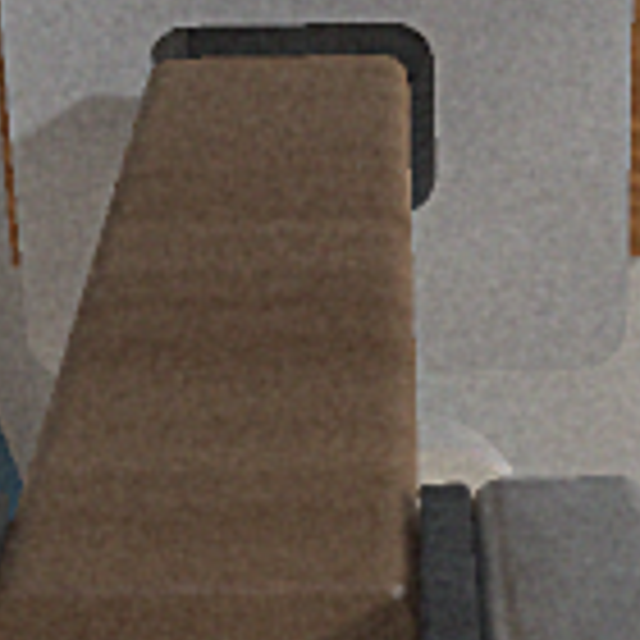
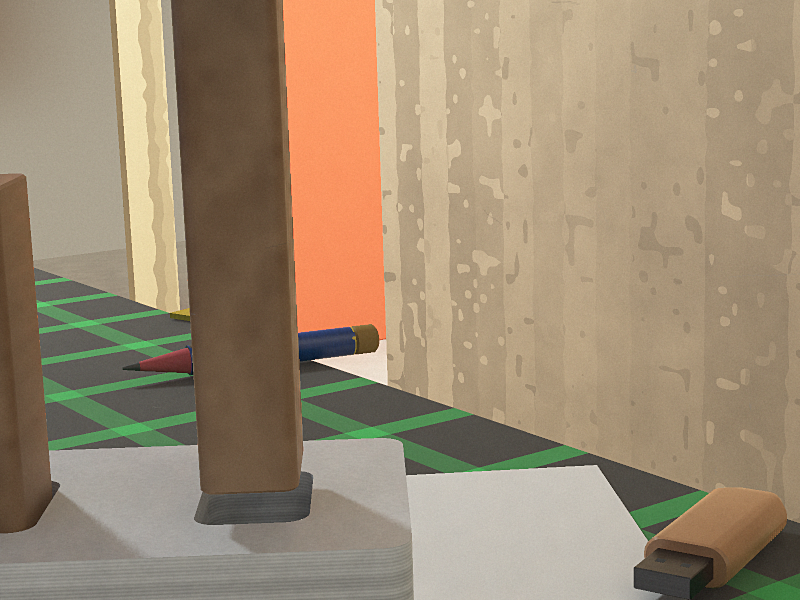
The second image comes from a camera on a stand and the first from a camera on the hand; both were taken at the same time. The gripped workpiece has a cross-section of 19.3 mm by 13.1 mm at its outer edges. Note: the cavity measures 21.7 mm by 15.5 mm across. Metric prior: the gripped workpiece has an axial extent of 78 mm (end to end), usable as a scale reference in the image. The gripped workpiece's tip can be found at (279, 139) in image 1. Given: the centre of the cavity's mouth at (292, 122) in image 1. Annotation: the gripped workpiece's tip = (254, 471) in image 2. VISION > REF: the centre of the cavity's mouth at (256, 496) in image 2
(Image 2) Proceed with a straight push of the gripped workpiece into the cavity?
Yes. It's lined up and straight, so guide it straight in.
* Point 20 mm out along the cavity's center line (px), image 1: (282, 215)
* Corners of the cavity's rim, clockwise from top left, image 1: (144, 27), (433, 21), (436, 214), (156, 220)
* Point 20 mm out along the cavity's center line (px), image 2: (248, 356)
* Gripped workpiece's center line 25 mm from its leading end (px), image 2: (244, 293)
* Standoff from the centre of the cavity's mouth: 4 mm
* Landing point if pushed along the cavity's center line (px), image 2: (255, 498)
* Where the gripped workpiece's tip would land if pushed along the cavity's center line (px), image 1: (281, 122)
